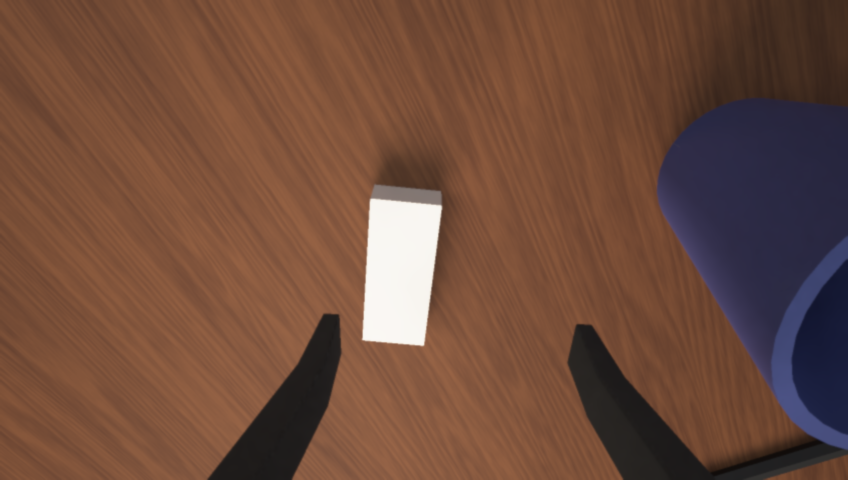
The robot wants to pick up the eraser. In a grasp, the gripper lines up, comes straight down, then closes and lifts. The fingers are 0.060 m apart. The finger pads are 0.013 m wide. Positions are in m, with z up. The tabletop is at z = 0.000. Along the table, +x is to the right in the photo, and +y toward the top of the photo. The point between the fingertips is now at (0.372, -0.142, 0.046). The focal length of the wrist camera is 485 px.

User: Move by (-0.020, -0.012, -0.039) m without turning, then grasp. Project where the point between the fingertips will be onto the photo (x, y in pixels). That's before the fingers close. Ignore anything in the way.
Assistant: (390, 292)

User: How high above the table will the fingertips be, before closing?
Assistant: 0.007 m

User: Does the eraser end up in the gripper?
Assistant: Yes

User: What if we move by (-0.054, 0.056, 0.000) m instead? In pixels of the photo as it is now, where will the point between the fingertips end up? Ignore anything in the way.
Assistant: (206, 126)
